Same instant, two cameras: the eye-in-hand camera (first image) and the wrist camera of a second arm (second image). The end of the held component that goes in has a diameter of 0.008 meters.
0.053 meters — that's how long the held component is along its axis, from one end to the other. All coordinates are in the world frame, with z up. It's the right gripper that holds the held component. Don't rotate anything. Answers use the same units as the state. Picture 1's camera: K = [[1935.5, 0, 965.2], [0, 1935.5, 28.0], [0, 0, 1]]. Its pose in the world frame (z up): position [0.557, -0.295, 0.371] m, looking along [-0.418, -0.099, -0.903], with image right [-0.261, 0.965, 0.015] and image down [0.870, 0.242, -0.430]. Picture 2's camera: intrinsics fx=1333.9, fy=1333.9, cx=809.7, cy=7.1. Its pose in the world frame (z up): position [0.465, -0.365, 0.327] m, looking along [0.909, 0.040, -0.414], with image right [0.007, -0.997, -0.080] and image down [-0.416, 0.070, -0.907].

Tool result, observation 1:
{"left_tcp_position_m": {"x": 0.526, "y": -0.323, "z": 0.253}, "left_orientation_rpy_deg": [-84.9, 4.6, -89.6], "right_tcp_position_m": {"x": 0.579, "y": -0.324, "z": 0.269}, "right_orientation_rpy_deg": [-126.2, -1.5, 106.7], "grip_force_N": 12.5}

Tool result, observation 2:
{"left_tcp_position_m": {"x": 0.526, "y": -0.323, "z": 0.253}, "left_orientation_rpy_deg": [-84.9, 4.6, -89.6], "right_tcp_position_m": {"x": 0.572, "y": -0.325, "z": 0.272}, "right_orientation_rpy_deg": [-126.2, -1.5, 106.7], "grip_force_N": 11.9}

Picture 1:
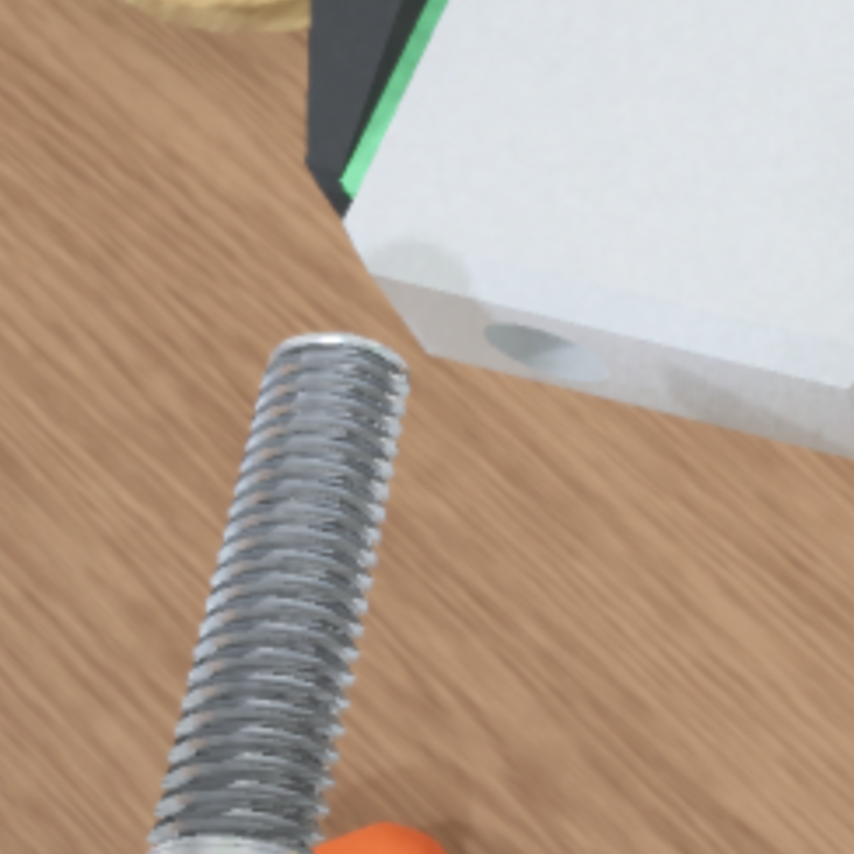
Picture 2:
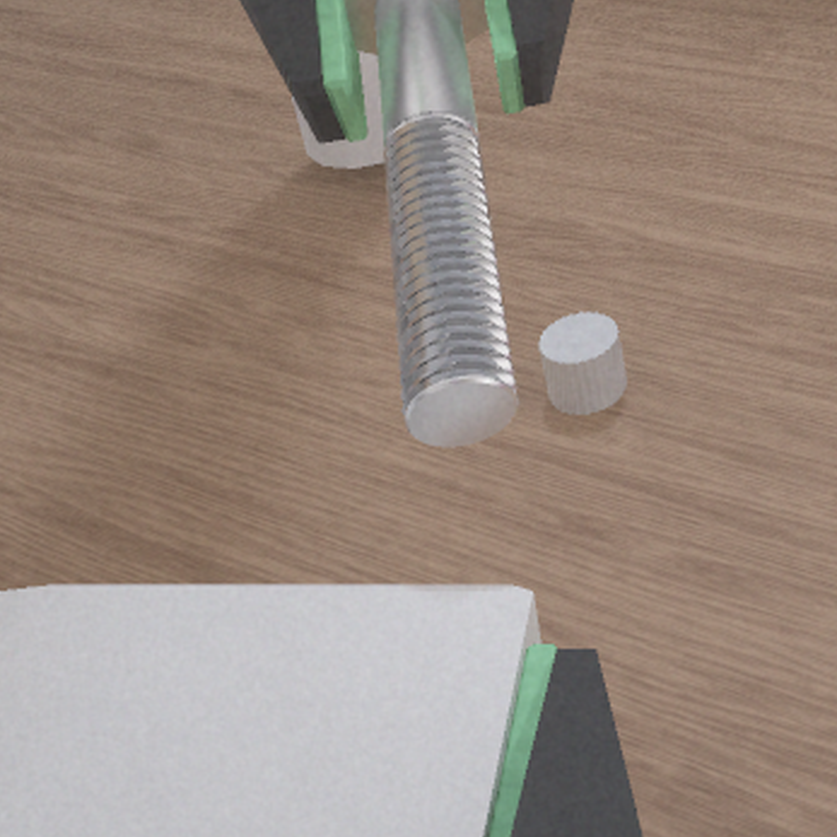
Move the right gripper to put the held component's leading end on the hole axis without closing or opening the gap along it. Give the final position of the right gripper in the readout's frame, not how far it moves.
{"x": 0.573, "y": -0.318, "z": 0.259}
